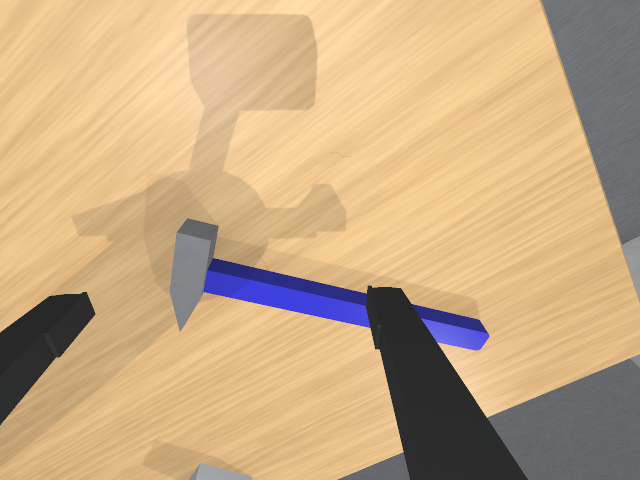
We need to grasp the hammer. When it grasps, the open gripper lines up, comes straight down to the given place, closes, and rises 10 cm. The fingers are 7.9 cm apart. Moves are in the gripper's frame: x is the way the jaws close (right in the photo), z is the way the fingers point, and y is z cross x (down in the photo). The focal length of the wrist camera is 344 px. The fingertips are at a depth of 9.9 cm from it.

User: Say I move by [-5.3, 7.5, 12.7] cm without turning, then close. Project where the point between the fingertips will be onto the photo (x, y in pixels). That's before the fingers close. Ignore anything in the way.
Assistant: [206, 272]

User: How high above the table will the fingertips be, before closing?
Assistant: 1.4 cm

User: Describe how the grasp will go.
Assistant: It's held firmly, and lifts cleanly.

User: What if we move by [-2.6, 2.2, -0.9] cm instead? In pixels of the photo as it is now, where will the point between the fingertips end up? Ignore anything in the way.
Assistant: [147, 380]

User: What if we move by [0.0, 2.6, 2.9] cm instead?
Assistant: [253, 306]

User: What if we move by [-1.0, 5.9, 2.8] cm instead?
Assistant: [237, 366]

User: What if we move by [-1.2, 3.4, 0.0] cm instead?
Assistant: [207, 381]

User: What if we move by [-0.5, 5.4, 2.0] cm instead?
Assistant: [246, 372]

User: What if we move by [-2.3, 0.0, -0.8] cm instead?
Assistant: [137, 320]

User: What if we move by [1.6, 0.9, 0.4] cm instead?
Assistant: [288, 313]

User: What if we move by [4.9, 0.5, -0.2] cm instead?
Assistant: [398, 313]
